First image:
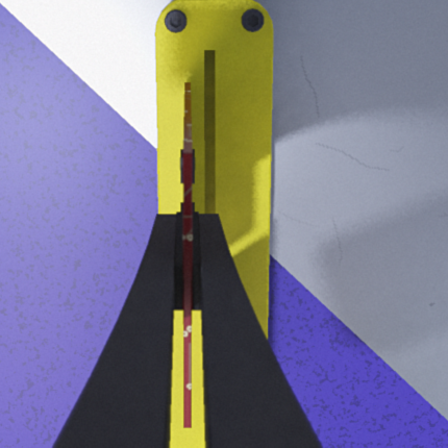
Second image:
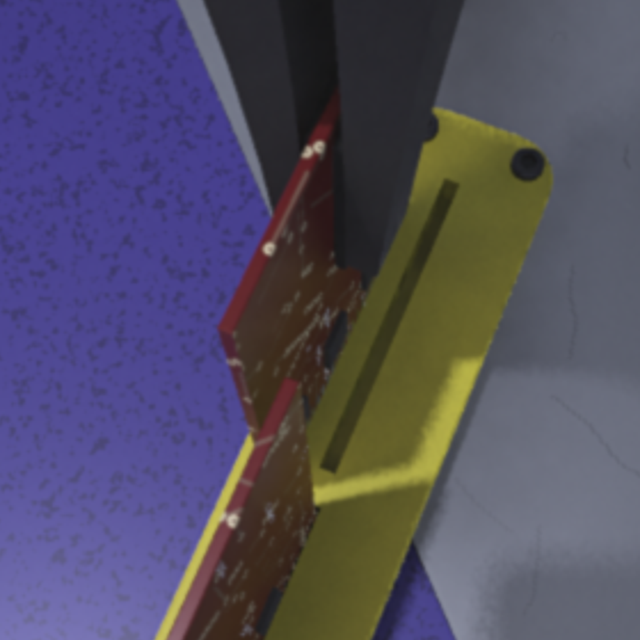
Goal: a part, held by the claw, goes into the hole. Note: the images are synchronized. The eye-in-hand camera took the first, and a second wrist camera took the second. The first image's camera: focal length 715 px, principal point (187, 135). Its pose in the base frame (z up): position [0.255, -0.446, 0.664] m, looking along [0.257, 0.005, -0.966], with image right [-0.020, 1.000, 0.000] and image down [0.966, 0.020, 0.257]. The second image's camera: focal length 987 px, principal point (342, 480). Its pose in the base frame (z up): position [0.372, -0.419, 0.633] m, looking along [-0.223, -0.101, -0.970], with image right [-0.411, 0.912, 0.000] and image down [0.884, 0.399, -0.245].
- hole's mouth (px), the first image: (209, 154)
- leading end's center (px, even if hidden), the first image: (187, 182)
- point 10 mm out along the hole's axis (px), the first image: (211, 165)
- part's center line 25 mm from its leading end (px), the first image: (187, 217)
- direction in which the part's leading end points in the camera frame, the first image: [0.00, -0.26, 0.97]
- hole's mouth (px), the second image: (392, 320)
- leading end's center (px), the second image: (341, 343)
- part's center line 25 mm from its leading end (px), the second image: (340, 274)
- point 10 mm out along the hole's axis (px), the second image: (395, 294)
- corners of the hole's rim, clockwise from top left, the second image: (444, 178), (460, 183), (335, 474), (318, 467)
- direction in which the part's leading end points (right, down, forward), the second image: [0.00, 0.25, 0.97]
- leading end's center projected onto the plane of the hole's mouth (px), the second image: (341, 346)
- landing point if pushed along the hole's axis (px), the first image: (187, 181)
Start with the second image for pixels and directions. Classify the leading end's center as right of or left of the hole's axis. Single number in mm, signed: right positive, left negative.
-8.1
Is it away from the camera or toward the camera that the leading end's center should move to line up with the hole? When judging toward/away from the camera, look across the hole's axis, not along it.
away
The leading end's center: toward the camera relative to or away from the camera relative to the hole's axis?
toward
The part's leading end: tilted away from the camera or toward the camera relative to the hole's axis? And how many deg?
0°
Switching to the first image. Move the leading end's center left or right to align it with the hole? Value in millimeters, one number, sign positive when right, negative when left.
6.3
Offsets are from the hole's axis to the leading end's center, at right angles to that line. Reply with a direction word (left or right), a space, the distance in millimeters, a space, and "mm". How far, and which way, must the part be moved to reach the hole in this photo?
right 6.3 mm
